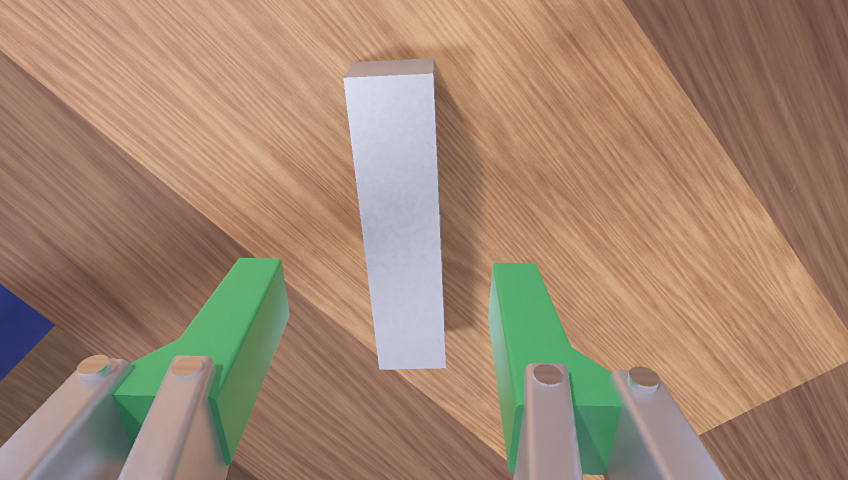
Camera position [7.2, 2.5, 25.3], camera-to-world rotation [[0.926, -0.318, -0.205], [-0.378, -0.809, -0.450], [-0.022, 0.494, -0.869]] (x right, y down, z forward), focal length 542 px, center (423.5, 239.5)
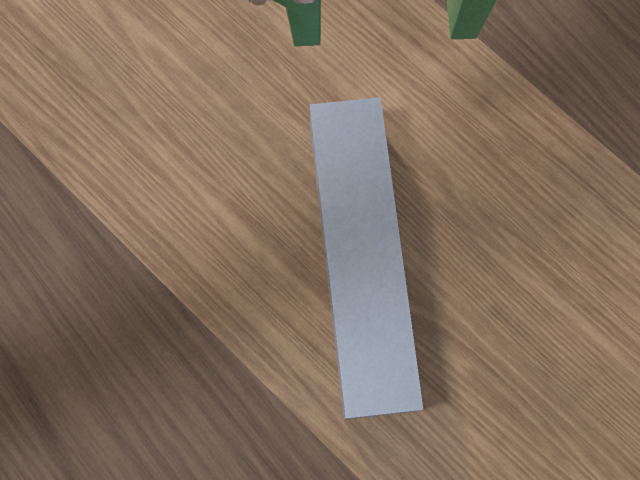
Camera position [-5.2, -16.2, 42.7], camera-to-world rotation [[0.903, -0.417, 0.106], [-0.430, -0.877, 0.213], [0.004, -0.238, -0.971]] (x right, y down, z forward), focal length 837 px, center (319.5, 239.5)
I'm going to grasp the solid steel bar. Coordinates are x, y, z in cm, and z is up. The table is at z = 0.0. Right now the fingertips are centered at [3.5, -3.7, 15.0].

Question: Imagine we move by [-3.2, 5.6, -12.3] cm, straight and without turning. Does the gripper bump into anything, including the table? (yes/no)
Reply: no

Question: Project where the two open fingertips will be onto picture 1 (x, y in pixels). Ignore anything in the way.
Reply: [220, 23] and [339, 25]

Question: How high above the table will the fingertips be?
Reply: 2.8 cm
